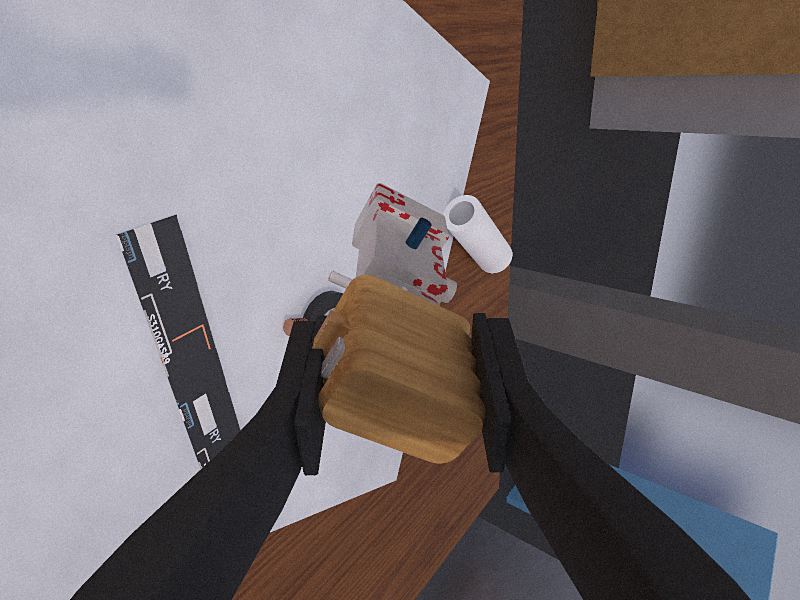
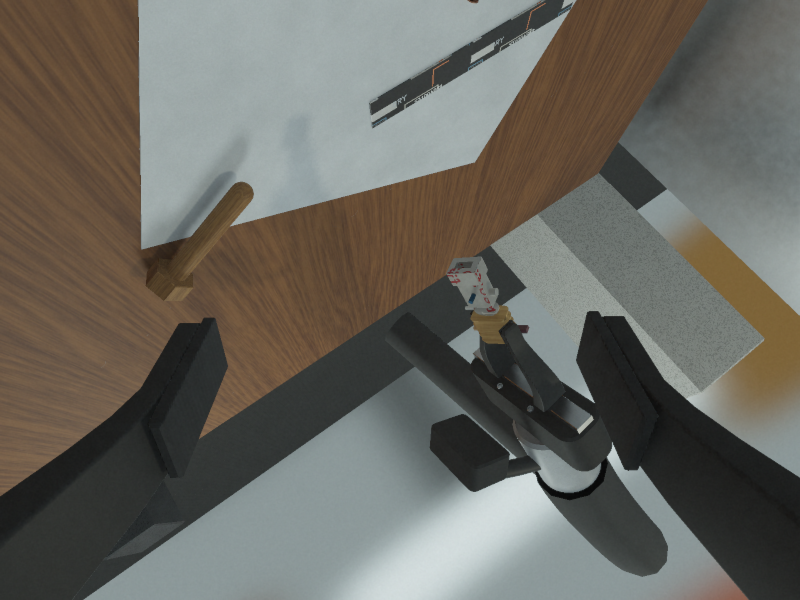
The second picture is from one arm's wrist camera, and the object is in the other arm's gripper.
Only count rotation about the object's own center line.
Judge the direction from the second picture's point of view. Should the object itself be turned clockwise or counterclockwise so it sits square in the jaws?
Clockwise

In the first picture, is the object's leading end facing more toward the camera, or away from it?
Away

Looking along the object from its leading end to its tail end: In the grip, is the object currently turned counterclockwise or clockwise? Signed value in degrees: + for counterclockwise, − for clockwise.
30

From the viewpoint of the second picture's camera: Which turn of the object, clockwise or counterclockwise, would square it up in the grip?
Clockwise

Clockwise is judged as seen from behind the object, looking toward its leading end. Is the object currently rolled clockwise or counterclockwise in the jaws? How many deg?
Clockwise, 30°
